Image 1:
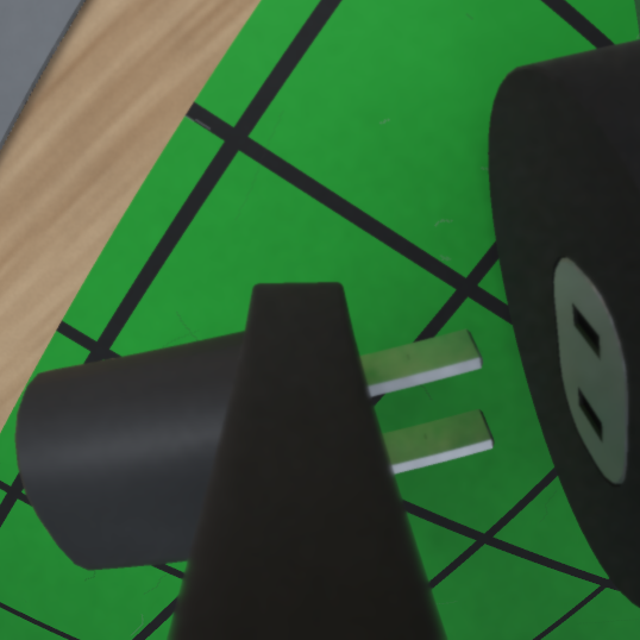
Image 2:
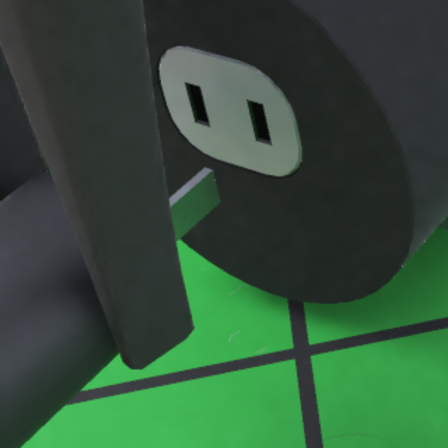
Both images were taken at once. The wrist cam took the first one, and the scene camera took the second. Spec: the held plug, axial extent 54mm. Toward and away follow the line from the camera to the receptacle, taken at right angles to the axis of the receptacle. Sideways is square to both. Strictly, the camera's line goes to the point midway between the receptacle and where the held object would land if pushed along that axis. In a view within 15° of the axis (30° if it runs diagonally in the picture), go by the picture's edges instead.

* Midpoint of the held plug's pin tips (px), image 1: [482, 389]
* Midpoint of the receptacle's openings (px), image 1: [588, 374]
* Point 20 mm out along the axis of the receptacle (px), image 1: [427, 421]
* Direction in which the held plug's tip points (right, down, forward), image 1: [0.97, -0.24, -0.04]
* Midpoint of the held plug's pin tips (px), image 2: [182, 172]
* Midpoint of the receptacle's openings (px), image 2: [228, 113]
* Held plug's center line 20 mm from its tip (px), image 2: [92, 249]
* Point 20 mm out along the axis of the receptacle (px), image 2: [144, 183]
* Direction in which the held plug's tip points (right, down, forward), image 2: [0.48, -0.56, 0.67]
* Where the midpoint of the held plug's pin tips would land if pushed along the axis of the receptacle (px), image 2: [232, 130]
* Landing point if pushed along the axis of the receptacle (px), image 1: [578, 360]
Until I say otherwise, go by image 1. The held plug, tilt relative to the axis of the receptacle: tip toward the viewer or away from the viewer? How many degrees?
0.0 degrees
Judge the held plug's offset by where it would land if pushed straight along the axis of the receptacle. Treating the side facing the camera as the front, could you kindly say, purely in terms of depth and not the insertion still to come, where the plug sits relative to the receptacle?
Behind it
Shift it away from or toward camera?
Toward
